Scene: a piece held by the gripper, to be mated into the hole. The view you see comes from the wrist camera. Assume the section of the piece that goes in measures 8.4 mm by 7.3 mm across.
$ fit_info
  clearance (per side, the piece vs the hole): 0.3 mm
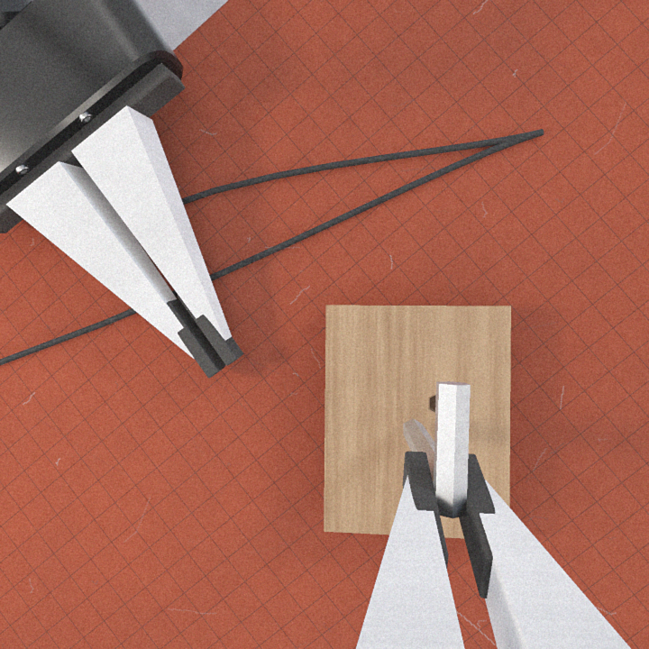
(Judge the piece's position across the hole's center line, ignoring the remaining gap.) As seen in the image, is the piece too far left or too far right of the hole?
Too far left

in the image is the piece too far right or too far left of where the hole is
too far left

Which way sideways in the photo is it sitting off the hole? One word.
left

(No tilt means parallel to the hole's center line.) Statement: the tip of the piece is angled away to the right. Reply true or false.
false

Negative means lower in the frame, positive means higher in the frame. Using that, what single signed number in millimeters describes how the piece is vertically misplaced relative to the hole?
-8.6 mm
